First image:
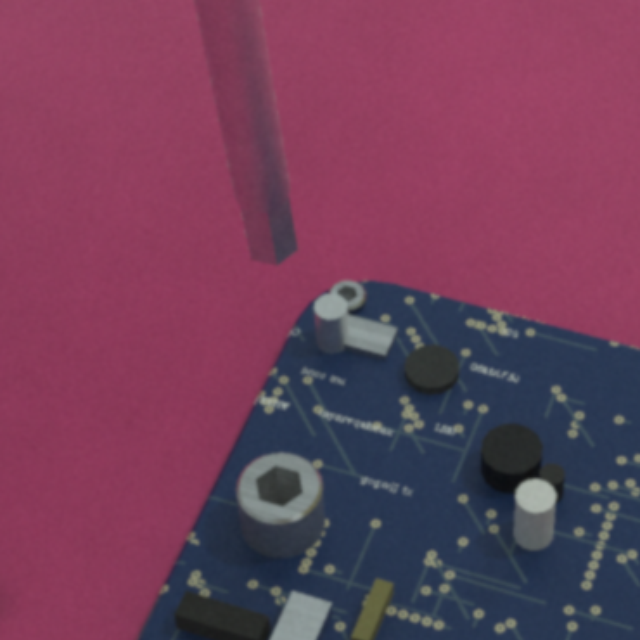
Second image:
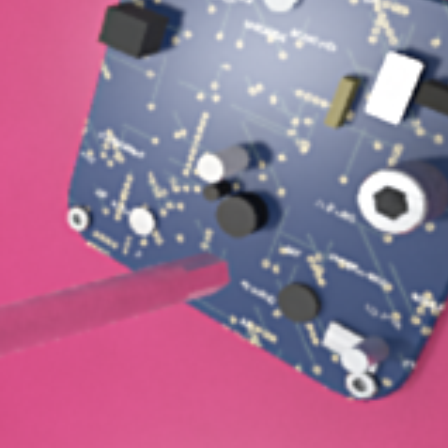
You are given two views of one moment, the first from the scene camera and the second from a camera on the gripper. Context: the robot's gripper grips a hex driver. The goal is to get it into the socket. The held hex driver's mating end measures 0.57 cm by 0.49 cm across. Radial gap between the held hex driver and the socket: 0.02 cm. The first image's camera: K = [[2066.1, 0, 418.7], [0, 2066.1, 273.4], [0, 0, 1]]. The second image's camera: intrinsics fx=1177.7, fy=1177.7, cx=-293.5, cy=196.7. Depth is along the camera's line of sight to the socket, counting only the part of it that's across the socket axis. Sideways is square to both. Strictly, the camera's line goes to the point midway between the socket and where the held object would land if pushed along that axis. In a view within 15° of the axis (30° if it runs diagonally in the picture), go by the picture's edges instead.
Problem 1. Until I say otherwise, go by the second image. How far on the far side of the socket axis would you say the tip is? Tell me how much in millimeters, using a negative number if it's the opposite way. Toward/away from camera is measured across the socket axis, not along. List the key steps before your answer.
The second image: tip at [212, 271], socket at [390, 202]
The first image: tip at [272, 245], socket at [279, 485]
Let g be the gap along the axis, d the offset away from the second image's camera, and s the offset downward in the second image
s ≈ -1.7 mm
In the second image it looks 23.2 mm out along the axis: 0.5 g + 0.87 d + 0.01 s = 23.2
In the first image it looks 1.9 mm across the axis (right is positive): 0.9 d - 0.44 s = 1.9
Solving: g = 44.2 mm, d = 1.3 mm
Final answer: 1.3
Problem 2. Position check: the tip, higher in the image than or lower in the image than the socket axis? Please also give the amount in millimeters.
higher, 1.7 mm
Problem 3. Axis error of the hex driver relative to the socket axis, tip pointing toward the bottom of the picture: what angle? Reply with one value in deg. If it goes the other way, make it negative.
5
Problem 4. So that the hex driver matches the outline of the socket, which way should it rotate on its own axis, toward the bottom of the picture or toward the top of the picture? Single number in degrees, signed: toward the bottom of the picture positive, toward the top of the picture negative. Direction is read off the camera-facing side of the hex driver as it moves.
2
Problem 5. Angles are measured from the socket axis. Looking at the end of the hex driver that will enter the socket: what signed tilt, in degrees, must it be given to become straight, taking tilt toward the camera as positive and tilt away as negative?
6°
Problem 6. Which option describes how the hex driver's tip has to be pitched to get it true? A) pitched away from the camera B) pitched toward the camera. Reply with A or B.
B
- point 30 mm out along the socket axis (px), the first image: [262, 328]
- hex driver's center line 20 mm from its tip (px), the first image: [250, 128]
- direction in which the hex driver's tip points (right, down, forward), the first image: [0.04, 0.55, 0.84]
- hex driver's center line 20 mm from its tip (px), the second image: [126, 295]
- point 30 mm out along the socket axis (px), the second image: [284, 252]
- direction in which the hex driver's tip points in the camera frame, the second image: [0.80, -0.11, 0.59]
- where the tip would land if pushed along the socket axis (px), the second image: [377, 196]
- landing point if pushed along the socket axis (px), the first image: [295, 490]
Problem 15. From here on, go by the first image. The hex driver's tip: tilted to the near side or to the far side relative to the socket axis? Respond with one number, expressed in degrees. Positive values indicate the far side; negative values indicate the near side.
7
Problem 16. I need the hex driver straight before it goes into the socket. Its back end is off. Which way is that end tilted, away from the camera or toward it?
Toward the camera.
